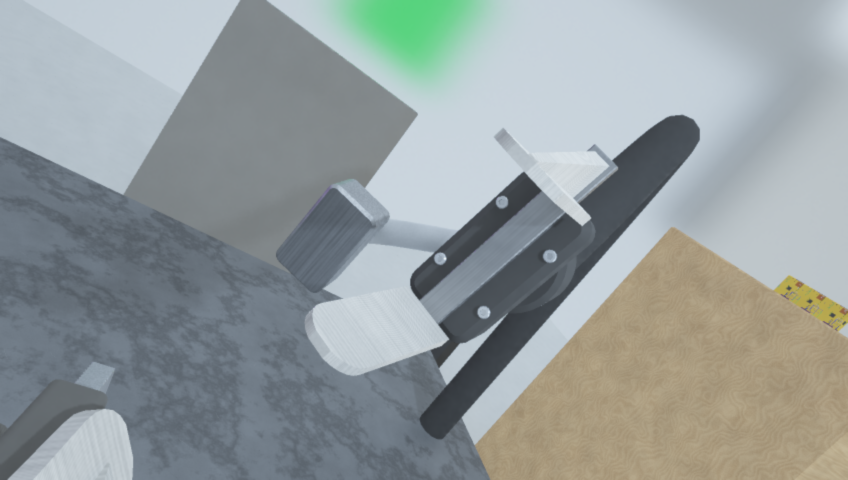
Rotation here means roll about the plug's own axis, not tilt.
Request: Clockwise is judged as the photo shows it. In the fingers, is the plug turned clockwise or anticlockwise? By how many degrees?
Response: 29 degrees clockwise
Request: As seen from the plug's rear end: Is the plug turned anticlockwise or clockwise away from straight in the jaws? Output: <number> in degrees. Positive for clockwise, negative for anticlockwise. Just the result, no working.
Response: 29
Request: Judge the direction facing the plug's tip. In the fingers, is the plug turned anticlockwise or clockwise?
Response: Anticlockwise
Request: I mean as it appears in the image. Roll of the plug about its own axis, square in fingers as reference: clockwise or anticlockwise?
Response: Clockwise
